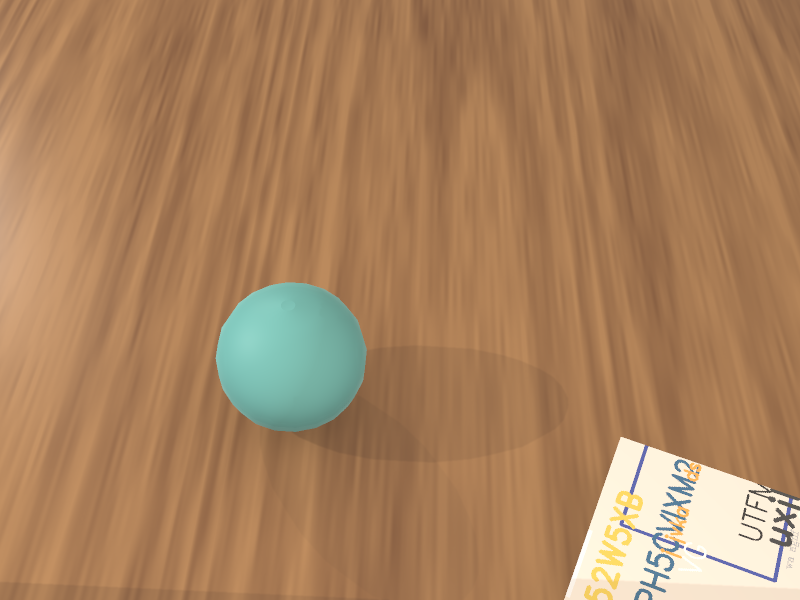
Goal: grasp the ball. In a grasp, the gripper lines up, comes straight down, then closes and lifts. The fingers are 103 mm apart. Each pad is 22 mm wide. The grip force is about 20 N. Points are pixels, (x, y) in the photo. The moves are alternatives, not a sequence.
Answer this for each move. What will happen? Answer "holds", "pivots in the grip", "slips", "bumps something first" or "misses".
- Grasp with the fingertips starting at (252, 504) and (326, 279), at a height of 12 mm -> holds
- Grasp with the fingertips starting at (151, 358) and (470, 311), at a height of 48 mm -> slips
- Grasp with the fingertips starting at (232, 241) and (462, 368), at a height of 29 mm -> slips
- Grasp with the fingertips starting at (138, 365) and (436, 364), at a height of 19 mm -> holds
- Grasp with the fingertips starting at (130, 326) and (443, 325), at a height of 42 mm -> slips
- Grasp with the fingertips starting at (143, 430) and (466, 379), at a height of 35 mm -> slips
